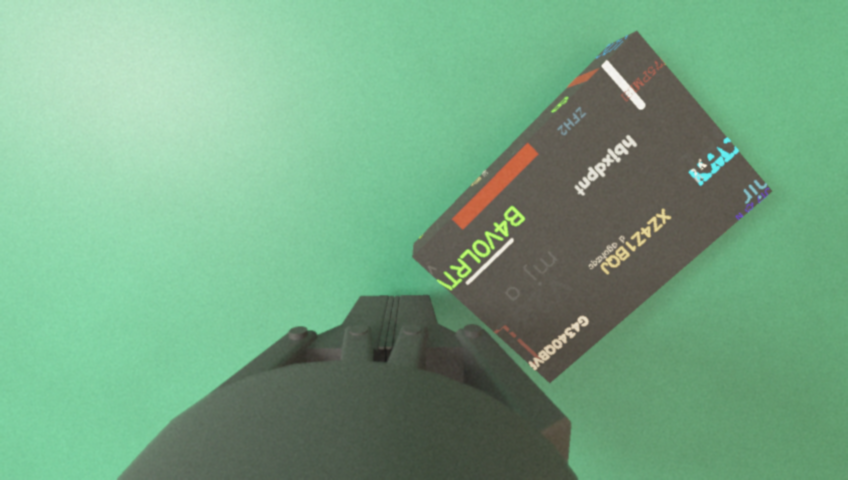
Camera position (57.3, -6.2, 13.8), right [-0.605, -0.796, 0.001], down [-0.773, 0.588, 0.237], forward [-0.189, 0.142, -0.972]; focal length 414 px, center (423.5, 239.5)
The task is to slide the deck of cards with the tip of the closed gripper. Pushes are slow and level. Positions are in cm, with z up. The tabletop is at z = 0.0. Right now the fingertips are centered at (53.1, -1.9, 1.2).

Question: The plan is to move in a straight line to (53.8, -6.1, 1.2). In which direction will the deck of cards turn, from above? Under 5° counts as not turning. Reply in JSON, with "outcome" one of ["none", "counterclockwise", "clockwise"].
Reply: {"outcome": "clockwise"}

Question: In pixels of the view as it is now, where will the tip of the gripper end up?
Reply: (487, 233)

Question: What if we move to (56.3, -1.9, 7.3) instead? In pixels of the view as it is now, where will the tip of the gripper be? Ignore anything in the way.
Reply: (256, 341)

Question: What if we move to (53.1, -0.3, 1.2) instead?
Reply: (358, 351)
